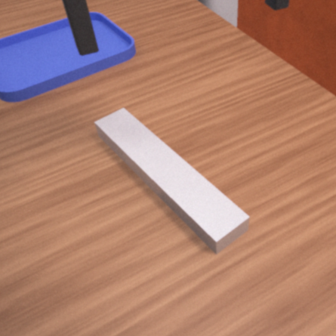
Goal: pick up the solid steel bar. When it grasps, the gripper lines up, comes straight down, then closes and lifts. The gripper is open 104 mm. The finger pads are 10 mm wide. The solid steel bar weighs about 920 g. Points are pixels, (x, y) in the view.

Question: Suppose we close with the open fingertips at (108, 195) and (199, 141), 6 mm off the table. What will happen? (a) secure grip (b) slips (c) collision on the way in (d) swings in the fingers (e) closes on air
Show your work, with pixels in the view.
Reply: Way in: clear.
The fingers overlap it by 12 mm from their tips.
Width at the pads: 34 mm
Once gripped, the pads press on it head-on.
Weight: about 920 g
Center of mass: (163, 170), 11 mm horizontally from the middle of where it's gripped
The pads can hold that.
Answer: a
